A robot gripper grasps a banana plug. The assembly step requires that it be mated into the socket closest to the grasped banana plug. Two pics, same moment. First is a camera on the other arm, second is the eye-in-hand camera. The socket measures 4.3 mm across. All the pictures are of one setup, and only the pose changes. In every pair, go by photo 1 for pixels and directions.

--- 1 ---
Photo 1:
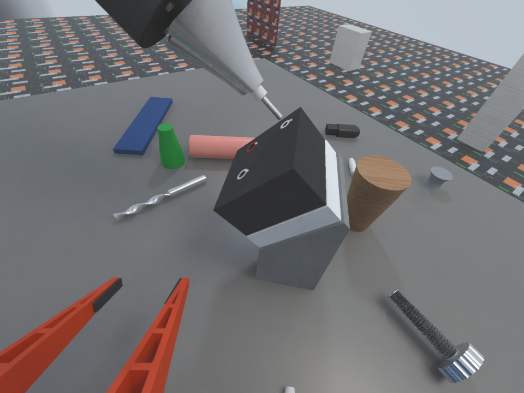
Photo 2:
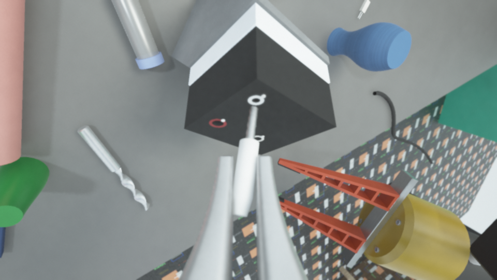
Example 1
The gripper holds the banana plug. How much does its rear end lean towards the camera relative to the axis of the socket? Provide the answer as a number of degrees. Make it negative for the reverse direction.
-6
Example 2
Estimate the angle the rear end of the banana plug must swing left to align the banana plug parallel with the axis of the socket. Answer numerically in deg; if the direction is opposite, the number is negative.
-2
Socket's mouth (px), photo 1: [285, 124]
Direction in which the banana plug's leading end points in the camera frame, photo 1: [0.69, 0.63, 0.36]

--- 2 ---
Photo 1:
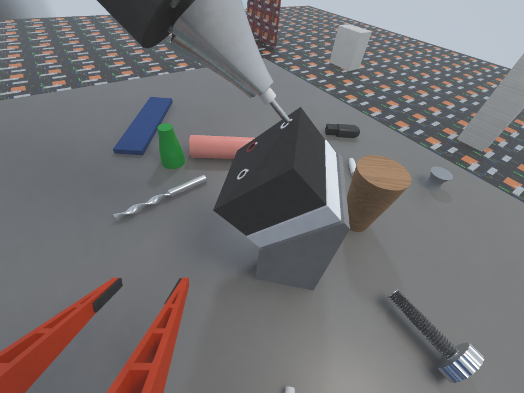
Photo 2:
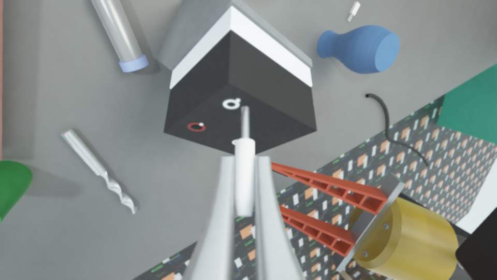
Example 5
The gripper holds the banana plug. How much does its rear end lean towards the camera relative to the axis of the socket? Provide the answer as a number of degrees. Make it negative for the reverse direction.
0
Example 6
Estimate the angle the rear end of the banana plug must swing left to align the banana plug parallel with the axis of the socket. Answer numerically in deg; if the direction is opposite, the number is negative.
0
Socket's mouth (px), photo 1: [285, 124]
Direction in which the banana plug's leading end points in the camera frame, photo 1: [0.65, 0.60, 0.47]

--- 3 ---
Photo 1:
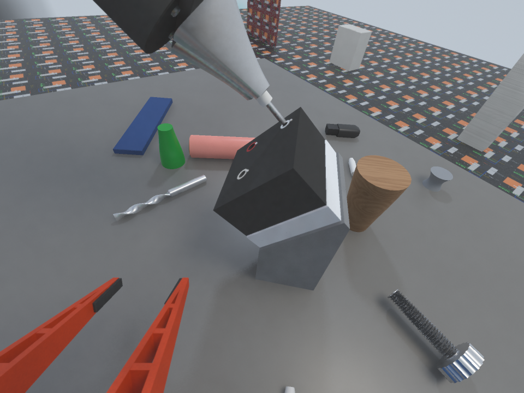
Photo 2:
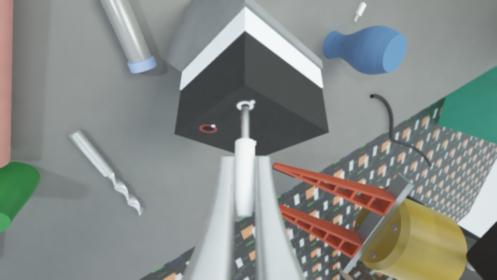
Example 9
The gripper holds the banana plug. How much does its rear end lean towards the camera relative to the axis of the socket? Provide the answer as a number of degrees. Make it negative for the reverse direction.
0
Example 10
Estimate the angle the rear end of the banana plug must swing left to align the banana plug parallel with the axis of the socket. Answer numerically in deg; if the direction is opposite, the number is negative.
0
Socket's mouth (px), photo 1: [285, 124]
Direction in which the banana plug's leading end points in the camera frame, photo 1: [0.65, 0.60, 0.47]

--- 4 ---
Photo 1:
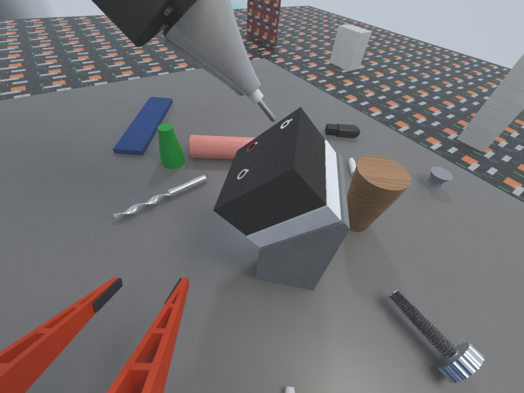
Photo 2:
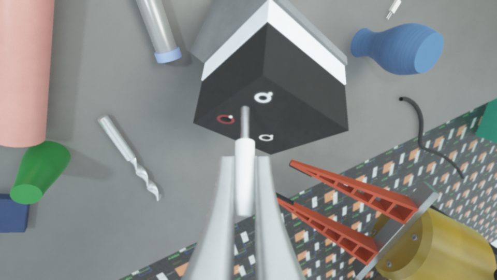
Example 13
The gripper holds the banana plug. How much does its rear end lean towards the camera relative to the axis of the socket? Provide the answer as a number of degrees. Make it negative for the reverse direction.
5
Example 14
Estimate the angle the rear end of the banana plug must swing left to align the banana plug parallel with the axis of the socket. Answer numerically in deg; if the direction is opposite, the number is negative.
2
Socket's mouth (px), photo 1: [285, 124]
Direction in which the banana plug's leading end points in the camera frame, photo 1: [0.61, 0.57, 0.55]

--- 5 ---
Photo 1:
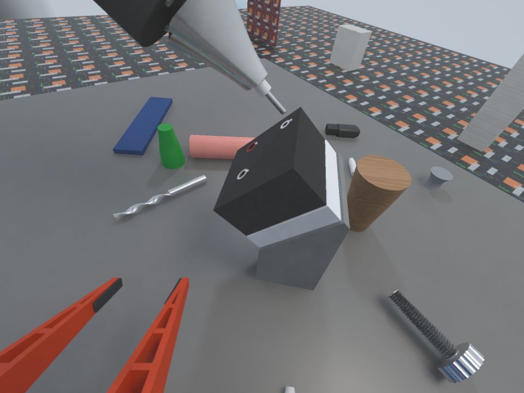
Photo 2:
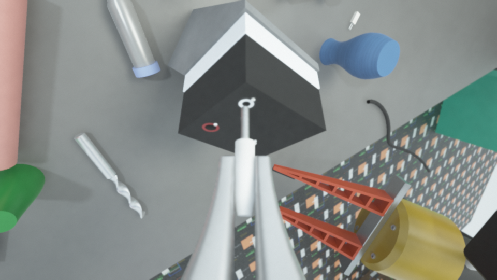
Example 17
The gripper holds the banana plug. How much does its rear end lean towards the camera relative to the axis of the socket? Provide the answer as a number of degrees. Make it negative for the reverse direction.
0
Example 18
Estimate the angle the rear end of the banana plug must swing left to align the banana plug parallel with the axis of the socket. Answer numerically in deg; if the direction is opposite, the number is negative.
-2
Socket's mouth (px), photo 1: [285, 124]
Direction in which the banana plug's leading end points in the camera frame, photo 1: [0.68, 0.57, 0.46]
